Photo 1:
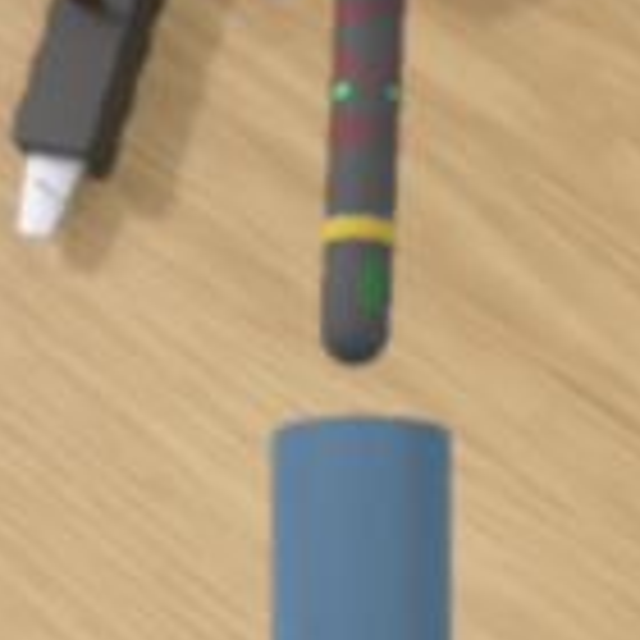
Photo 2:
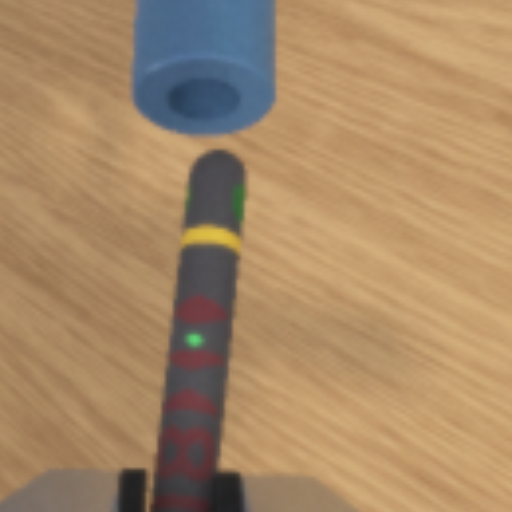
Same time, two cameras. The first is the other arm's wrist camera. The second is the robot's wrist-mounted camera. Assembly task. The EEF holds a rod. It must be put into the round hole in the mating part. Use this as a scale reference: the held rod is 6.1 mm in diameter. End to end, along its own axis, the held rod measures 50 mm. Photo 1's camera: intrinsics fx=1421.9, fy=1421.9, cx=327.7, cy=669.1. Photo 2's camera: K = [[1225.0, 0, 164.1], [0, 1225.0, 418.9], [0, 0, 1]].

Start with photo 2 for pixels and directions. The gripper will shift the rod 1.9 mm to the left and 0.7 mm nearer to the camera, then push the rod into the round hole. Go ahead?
No. Swing the rod's back end 4.4° to the right, pivoting on its leading end. Then make that move, and slide it straight in.
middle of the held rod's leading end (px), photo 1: (353, 365)
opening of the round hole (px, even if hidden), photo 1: (360, 432)
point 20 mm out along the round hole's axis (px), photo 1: (359, 195)
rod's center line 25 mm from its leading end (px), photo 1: (366, 68)
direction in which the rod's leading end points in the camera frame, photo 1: [-0.05, 1.00, 0.03]
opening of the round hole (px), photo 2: (203, 99)
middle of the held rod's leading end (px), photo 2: (220, 154)
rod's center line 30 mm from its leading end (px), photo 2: (191, 424)
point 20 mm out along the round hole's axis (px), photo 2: (199, 271)
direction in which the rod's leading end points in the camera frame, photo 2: [0.11, -0.94, 0.31]
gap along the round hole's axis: 6.1 mm
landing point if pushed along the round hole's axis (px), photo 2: (221, 103)
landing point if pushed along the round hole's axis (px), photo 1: (353, 436)

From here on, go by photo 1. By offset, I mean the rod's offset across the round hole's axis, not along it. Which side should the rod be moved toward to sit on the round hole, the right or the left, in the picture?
right

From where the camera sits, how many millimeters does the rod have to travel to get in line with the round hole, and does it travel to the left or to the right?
0.6 mm, to the right
